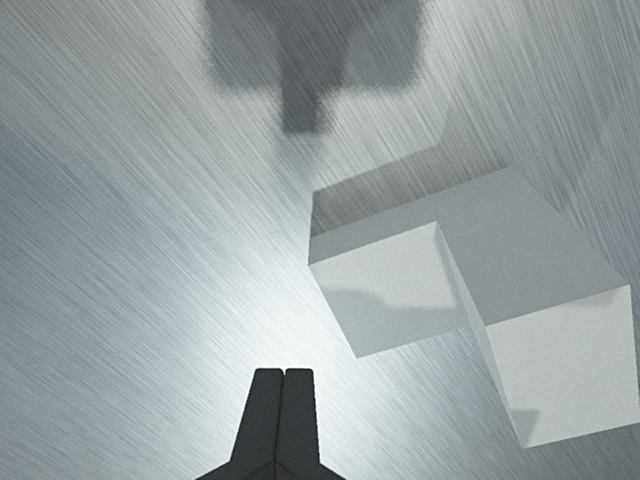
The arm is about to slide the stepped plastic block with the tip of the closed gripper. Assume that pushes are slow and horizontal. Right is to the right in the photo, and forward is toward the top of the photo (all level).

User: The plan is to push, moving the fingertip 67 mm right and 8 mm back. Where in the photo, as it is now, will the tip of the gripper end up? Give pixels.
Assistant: (530, 409)

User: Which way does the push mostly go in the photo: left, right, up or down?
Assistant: right

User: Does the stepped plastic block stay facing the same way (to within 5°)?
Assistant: No
